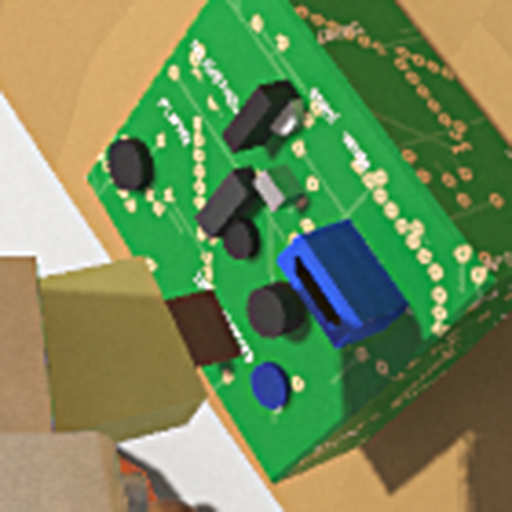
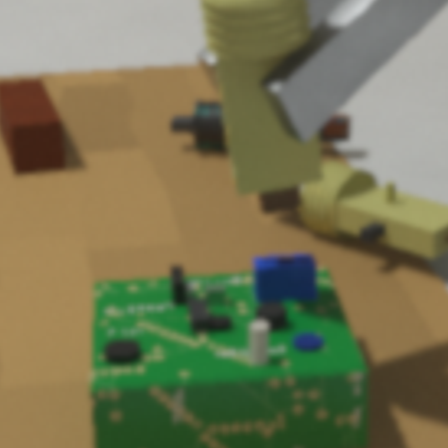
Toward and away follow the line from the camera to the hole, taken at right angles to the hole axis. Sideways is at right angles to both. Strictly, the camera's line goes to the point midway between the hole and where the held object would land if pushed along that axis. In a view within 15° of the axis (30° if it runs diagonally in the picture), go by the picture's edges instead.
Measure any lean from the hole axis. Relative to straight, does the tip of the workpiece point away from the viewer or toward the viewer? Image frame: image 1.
toward

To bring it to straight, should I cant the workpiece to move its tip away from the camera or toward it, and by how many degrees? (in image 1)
Tip away from the camera, 12°

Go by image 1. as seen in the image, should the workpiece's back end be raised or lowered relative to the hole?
it should be lowered.

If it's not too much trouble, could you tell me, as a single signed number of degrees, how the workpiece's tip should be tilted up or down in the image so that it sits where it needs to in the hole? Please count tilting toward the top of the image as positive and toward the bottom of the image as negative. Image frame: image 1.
+4°

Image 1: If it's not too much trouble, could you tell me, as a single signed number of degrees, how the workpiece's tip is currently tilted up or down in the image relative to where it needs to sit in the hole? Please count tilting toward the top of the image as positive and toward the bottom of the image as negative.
-4°

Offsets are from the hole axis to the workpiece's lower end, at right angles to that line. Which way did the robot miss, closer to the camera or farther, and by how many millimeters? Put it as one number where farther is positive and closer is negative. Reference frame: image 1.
+1.9 mm
